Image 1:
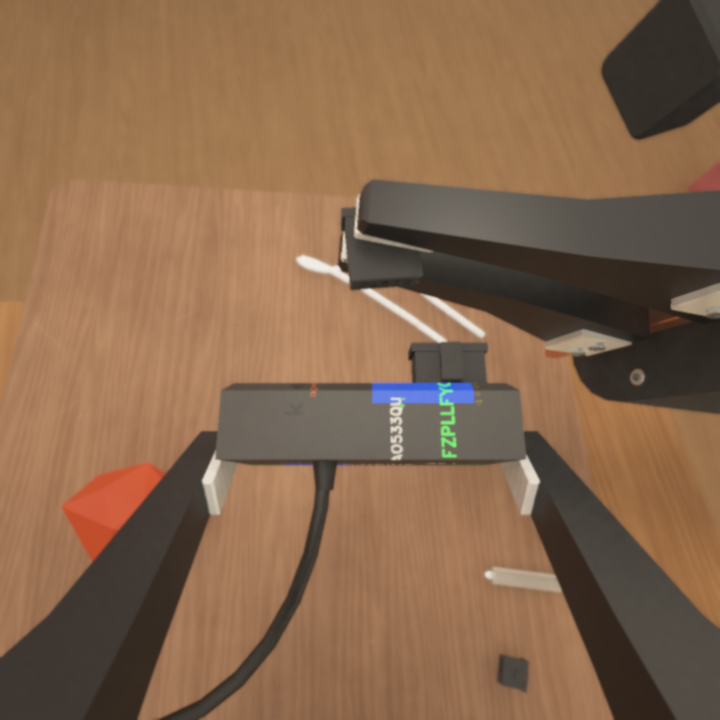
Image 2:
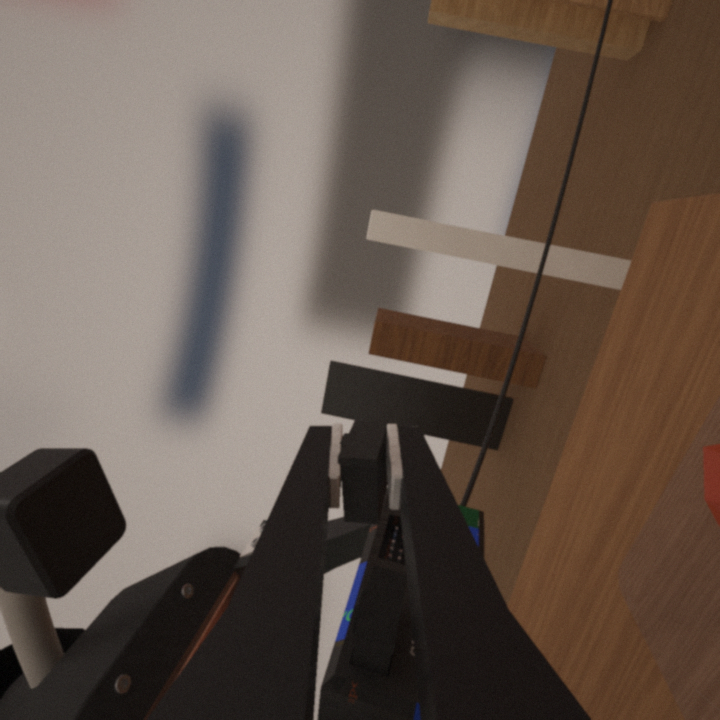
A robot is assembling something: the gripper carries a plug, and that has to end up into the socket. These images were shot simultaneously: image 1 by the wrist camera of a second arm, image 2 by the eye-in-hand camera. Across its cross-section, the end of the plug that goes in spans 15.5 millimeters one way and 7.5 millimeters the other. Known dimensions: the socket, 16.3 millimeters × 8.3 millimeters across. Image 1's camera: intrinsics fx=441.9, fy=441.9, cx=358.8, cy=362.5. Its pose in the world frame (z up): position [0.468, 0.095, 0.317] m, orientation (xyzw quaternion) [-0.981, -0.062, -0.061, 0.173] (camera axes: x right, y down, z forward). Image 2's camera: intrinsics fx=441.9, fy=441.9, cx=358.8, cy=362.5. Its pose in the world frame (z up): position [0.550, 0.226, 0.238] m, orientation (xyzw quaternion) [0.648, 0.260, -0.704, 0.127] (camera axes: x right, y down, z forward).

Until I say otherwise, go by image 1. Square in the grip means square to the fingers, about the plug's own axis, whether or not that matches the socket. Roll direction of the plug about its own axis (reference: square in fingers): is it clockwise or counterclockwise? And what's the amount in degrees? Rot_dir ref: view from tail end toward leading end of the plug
clockwise, 11°
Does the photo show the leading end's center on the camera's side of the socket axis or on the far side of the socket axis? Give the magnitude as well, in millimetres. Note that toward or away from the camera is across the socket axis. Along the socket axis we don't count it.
camera's side, 8.1 mm
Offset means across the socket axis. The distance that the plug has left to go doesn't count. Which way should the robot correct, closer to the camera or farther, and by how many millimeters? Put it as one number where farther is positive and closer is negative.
+8.1 mm
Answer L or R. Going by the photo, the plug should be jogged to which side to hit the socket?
L
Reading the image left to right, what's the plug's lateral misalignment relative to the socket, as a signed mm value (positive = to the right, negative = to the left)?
+13.2 mm
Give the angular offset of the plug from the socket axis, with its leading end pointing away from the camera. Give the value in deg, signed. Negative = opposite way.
10
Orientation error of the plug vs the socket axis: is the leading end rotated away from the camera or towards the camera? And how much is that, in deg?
away, 10°
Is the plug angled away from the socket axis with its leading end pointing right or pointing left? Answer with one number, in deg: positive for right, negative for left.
5
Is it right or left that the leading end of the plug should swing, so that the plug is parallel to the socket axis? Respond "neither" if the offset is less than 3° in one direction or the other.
left
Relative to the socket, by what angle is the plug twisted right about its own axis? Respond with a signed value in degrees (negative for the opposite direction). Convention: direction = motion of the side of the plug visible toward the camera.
3
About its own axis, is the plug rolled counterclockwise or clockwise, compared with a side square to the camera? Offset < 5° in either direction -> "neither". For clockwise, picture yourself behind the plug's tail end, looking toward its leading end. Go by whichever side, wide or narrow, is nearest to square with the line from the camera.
counterclockwise
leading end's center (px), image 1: (385, 283)
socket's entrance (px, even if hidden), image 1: (326, 389)
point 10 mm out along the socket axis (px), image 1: (327, 347)
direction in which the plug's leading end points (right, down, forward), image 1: [0.09, 0.99, -0.09]
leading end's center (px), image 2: (367, 501)
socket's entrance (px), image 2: (398, 538)
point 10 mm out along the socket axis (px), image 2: (403, 510)
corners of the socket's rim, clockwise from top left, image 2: (389, 513), (417, 521), (409, 566), (377, 557)
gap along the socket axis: 22.2 mm
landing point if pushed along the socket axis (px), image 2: (358, 569)
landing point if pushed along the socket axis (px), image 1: (387, 381)
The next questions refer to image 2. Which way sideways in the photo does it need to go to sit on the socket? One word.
right
